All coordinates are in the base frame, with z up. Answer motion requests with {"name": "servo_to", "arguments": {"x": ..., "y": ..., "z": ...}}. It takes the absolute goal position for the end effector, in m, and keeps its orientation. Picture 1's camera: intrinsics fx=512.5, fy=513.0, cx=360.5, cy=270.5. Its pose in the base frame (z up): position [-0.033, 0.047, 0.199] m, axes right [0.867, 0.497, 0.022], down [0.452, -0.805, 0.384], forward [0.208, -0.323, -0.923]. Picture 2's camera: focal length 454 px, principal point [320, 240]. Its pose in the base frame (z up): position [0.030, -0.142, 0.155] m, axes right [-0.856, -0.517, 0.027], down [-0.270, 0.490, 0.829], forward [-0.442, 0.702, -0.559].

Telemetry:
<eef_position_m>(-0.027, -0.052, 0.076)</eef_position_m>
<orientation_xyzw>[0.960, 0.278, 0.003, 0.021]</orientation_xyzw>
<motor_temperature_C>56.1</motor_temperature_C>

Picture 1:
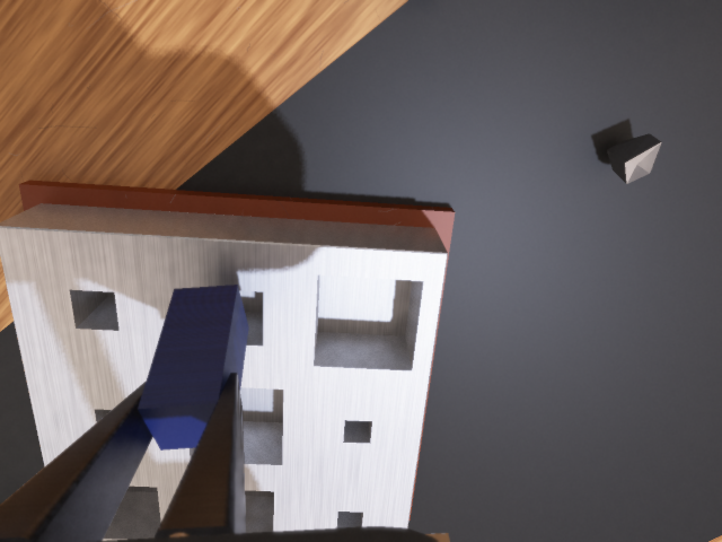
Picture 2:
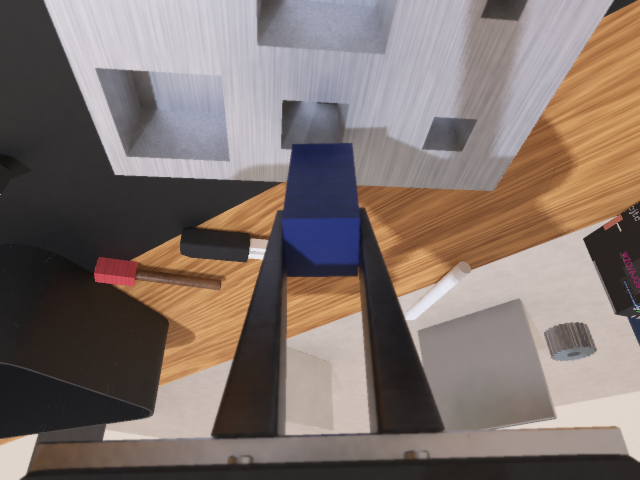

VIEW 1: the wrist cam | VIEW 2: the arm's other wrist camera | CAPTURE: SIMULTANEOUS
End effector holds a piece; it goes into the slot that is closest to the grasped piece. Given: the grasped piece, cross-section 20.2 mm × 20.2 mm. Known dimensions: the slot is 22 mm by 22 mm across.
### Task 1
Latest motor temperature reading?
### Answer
56.1 C
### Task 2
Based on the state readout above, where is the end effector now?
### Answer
(-0.027, -0.052, 0.076)
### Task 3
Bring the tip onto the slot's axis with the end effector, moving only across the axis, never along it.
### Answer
{"name": "servo_to", "arguments": {"x": -0.020, "y": -0.059, "z": 0.076}}
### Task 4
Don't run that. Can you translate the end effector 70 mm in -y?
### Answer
{"name": "servo_to", "arguments": {"x": -0.027, "y": -0.122, "z": 0.076}}
